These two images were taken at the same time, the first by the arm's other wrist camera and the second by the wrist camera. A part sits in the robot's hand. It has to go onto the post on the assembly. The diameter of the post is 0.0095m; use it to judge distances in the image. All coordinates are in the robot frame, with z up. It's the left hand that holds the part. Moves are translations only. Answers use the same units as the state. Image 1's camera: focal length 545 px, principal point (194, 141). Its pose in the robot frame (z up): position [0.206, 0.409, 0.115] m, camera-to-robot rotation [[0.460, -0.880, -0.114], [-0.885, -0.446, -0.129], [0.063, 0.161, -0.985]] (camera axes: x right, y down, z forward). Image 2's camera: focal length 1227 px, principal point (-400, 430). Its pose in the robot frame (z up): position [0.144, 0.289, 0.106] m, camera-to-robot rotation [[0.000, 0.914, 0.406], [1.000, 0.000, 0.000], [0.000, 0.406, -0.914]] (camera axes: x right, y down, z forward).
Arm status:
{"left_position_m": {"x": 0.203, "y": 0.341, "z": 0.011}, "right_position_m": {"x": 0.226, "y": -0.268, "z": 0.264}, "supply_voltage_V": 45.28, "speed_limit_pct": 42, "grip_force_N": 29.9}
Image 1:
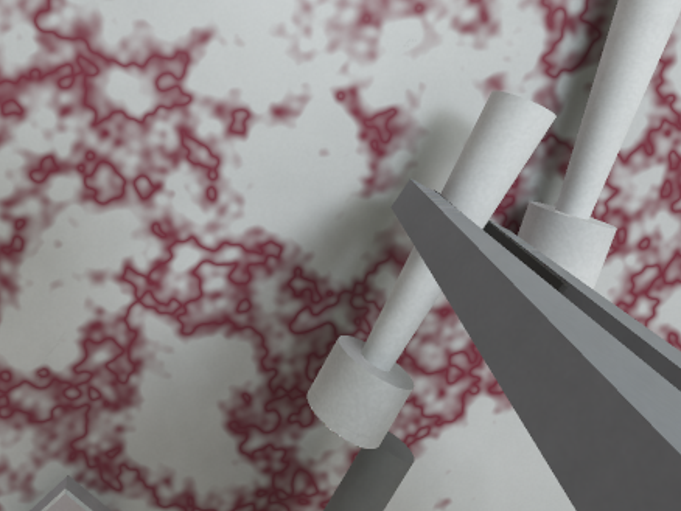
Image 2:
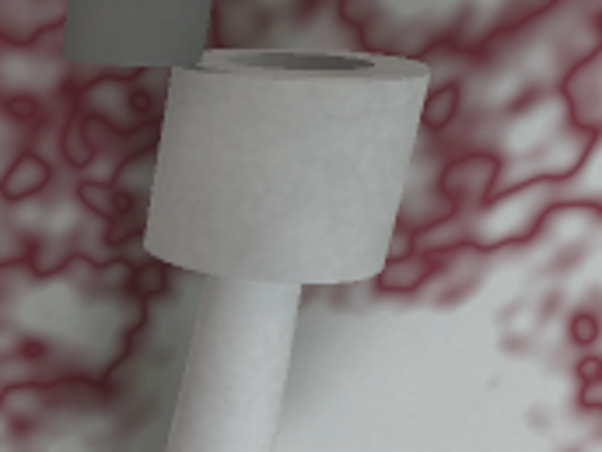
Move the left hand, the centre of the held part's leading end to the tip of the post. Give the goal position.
{"x": 0.203, "y": 0.328, "z": 0.012}
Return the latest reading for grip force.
29.9 N
